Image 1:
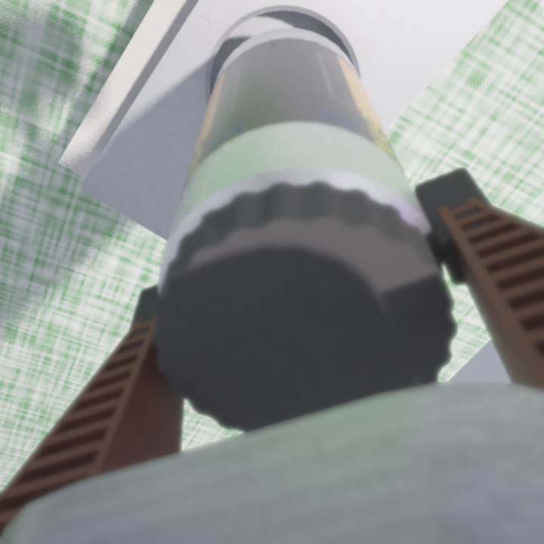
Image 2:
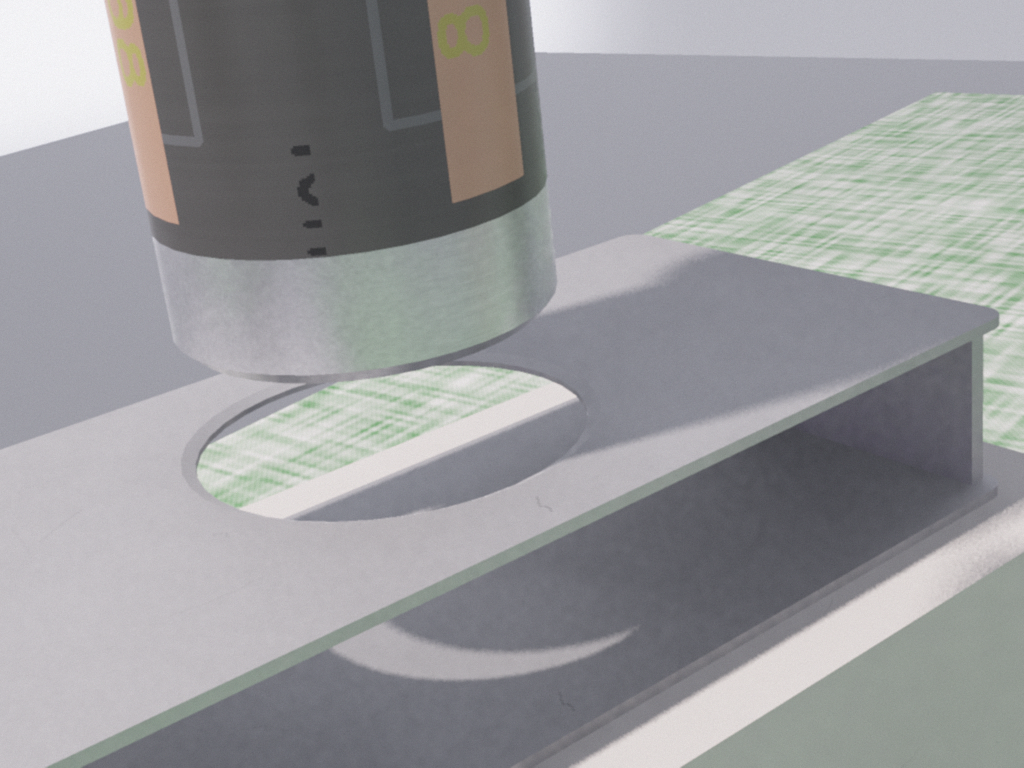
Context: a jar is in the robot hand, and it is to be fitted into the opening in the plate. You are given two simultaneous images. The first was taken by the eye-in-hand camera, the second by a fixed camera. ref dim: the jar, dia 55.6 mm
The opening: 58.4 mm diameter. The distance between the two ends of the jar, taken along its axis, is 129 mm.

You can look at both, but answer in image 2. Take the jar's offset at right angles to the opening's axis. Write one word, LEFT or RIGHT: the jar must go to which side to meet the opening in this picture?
RIGHT
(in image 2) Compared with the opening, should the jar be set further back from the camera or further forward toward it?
Further forward
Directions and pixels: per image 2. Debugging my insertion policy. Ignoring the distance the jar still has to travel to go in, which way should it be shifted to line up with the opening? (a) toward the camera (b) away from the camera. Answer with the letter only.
a
